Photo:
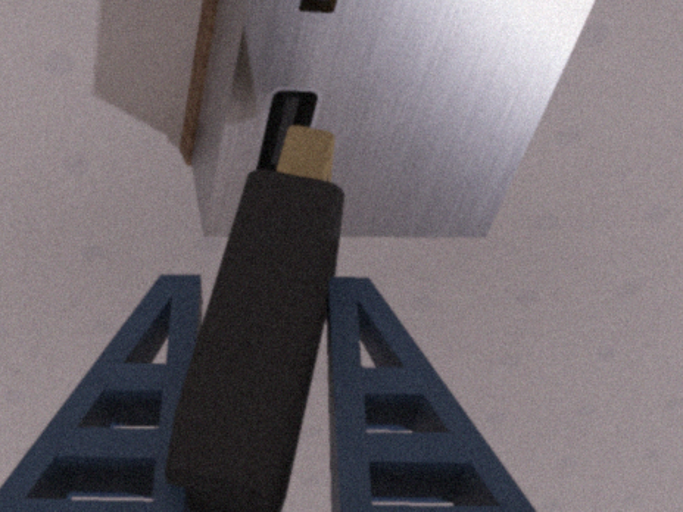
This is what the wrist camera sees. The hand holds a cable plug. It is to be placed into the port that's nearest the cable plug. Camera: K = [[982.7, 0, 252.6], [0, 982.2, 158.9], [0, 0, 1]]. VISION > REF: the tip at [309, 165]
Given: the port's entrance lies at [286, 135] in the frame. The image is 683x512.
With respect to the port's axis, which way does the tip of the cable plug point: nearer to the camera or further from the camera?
nearer
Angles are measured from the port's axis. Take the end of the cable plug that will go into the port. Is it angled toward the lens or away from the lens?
Toward the lens
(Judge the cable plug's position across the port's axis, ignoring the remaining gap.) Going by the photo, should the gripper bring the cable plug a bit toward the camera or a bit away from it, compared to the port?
A bit away from the camera, 4.6 mm.
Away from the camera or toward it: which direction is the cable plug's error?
Toward the camera.
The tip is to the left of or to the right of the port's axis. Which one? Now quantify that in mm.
2.0 mm right
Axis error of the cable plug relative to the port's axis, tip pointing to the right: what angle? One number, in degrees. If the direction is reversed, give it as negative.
24.2
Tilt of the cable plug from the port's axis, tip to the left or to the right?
right
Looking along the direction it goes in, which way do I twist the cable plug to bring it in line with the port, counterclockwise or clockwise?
Twist it 9.6° clockwise.
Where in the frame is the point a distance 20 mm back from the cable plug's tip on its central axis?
[276, 293]
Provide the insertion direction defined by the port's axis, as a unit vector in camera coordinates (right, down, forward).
[-0.16, -0.66, 0.73]
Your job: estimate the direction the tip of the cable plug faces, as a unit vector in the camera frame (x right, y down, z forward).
[0.23, -0.77, 0.60]
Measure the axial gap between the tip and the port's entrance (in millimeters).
12.1
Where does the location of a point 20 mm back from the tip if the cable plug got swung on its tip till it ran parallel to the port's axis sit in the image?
[343, 278]
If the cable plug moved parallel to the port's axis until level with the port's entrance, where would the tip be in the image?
[292, 108]
